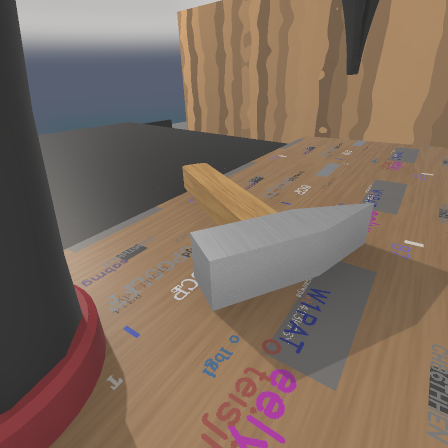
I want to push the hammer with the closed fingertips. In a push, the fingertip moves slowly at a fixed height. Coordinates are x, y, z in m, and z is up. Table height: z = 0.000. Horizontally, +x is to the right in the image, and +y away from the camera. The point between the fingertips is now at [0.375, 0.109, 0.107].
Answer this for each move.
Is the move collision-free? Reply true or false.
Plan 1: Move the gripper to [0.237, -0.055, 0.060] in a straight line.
true
